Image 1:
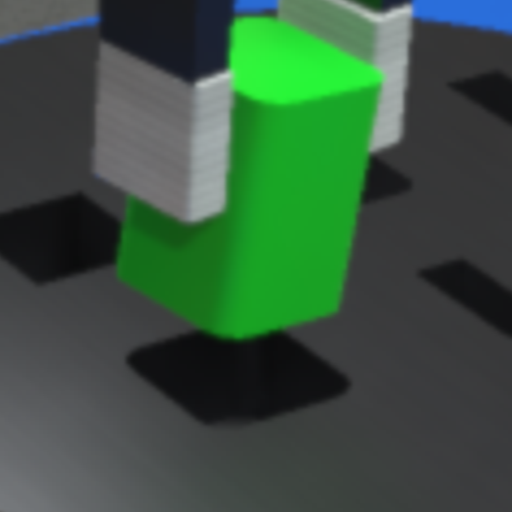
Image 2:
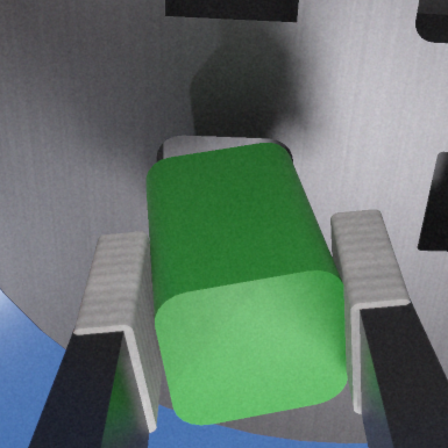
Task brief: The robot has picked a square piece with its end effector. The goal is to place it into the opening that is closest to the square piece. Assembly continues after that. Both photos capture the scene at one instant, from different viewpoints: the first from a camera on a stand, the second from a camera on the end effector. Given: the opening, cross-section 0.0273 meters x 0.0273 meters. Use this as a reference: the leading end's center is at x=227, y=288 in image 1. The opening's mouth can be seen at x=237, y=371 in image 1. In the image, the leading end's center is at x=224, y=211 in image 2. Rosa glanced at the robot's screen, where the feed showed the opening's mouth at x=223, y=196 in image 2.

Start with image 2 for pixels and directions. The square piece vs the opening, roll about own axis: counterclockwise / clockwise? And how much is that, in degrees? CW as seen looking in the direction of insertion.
9° counterclockwise
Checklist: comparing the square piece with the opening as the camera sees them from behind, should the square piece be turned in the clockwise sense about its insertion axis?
Yes
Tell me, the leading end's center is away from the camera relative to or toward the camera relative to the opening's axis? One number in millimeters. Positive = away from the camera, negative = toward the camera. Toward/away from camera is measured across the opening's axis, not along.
-4.1
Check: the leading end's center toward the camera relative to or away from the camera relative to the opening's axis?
Toward
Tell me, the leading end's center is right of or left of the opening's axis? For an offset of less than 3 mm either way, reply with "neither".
neither
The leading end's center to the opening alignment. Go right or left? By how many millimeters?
0.2 mm left
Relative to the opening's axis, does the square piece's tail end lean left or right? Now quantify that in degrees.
7° right
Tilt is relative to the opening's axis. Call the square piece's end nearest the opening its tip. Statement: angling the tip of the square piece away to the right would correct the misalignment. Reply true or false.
true
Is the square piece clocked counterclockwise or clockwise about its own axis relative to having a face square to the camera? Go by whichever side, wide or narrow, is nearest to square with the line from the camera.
Clockwise
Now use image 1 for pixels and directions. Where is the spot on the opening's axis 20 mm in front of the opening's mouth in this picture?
x=246, y=254
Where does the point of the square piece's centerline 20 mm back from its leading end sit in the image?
x=249, y=166
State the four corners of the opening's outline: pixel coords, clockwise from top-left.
x=111, y=354, x=258, y=311, x=365, y=389, x=215, y=435
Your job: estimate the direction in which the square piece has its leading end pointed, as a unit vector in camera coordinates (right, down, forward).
[-0.15, 0.89, 0.42]
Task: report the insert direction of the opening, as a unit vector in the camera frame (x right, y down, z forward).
[-0.04, 0.87, 0.49]
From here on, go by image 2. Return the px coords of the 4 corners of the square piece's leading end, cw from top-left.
x=140, y=161, x=289, y=138, x=298, y=255, x=164, y=278
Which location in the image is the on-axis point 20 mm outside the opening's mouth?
x=223, y=253
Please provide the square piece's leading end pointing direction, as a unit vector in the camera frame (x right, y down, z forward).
[-0.16, -0.53, 0.84]
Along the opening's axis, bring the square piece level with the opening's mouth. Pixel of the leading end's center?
x=224, y=178
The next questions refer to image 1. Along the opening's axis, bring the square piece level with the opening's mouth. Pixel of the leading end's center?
x=222, y=359
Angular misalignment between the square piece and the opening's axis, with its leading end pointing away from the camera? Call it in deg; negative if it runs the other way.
-4
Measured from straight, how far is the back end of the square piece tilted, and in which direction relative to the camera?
4°, away from the camera
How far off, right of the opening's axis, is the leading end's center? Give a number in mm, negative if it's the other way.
-2.5
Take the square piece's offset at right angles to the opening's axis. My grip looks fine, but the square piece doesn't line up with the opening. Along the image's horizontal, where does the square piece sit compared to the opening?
To the left of it.
